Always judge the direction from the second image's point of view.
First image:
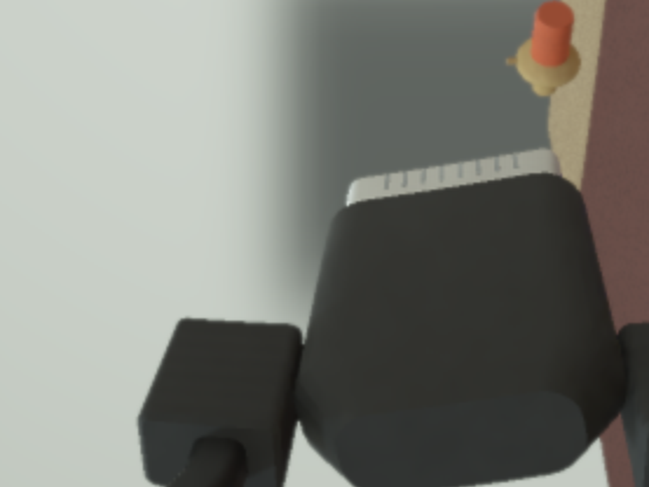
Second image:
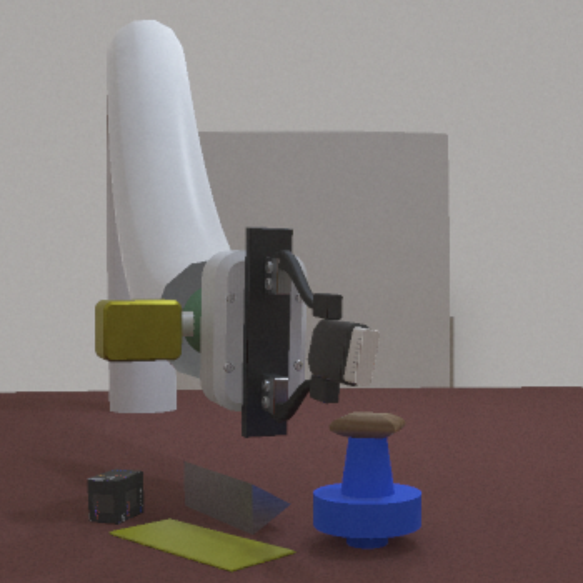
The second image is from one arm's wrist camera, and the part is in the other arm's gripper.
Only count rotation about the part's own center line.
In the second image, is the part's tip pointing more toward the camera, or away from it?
Toward
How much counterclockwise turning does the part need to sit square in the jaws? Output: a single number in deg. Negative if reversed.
10
